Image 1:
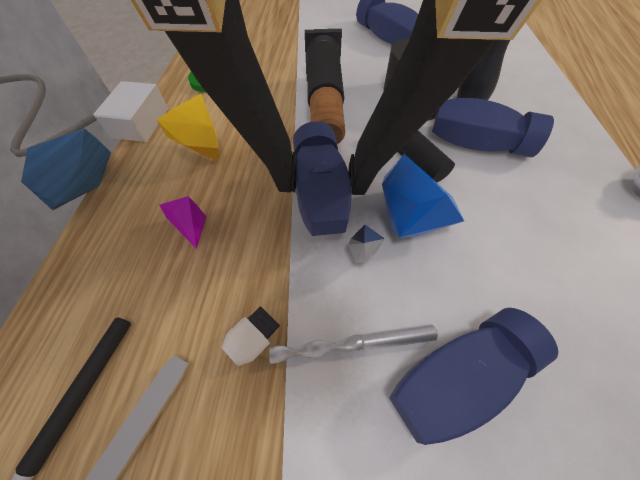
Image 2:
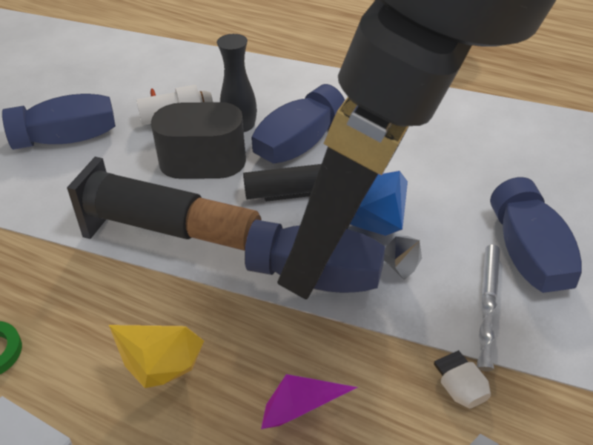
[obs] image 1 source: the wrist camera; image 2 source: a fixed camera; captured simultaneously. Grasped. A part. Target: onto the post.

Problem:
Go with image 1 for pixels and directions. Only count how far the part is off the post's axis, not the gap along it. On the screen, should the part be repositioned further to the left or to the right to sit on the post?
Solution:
It should be repositioned further to the right.

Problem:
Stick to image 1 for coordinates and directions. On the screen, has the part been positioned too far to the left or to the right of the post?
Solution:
It has been positioned too far to the left.

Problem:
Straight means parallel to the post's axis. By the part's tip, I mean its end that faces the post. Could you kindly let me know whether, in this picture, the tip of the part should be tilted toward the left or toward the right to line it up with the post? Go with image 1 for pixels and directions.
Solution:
The tip should be tilted toward the right.

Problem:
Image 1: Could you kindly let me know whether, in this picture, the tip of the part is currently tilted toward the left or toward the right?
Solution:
The tip is tilted toward the left.
